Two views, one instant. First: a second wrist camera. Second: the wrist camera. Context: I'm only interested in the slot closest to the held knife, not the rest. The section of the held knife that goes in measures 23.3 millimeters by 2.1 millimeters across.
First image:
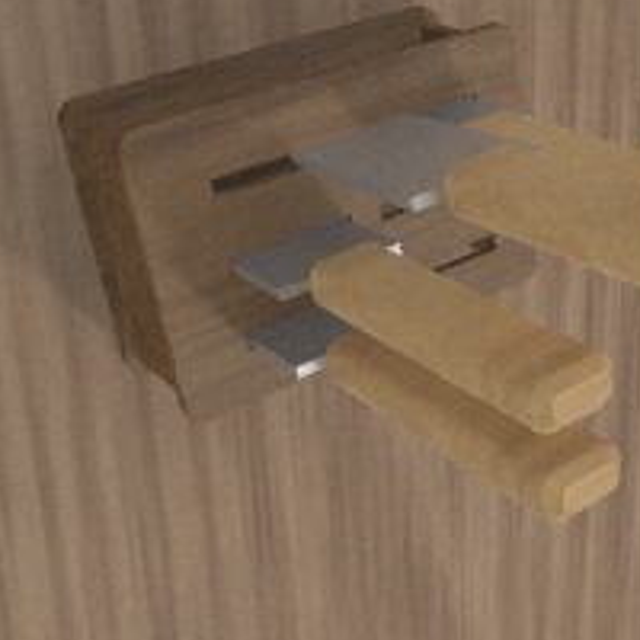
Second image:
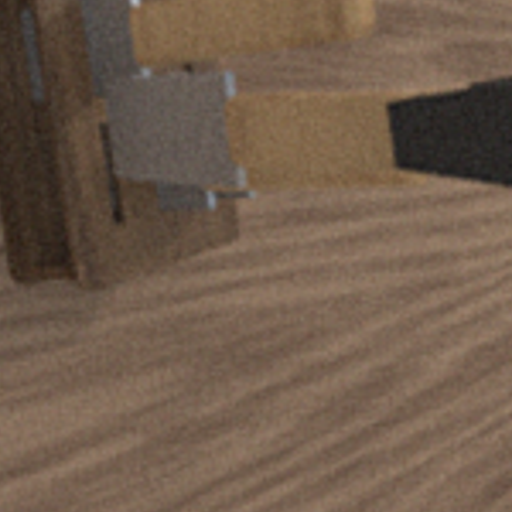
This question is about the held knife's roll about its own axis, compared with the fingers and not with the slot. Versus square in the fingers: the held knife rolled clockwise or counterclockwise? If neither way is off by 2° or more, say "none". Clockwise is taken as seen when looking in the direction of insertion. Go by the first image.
none
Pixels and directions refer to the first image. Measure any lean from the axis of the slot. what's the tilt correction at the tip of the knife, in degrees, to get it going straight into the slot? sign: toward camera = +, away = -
+5°
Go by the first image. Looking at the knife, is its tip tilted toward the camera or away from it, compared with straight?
away
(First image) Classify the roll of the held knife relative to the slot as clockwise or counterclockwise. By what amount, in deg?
counterclockwise, 2°
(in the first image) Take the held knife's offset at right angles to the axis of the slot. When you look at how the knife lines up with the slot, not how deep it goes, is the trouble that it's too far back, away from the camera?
Yes
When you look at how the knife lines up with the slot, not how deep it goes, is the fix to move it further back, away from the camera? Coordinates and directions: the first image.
No
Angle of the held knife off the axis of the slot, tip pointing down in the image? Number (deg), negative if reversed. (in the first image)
1
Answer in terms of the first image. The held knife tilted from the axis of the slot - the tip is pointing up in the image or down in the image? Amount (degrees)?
down, 1°
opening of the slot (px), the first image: (277, 167)
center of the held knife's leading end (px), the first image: (348, 137)
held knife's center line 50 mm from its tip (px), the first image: (512, 189)
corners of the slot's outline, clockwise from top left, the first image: (210, 180), (338, 138), (341, 156), (214, 198)
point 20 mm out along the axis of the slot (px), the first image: (338, 195)
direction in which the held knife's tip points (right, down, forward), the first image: [-0.60, -0.23, 0.76]
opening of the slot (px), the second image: (112, 174)
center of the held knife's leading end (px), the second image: (110, 128)
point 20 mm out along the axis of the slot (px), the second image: (170, 171)
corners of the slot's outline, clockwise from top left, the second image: (99, 123), (110, 121), (125, 223), (114, 226)
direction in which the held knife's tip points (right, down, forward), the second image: [-0.77, -0.02, 0.64]
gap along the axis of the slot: 6.2 mm
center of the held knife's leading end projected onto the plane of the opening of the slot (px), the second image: (93, 129)
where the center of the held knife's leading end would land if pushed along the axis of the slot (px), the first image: (330, 130)
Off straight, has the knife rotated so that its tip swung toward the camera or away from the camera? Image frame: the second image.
Away from the camera
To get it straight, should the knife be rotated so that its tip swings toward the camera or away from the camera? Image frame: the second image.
Toward the camera
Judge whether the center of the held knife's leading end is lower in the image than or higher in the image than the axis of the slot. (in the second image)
higher
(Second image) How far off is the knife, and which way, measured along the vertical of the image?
10.6 mm toward the top
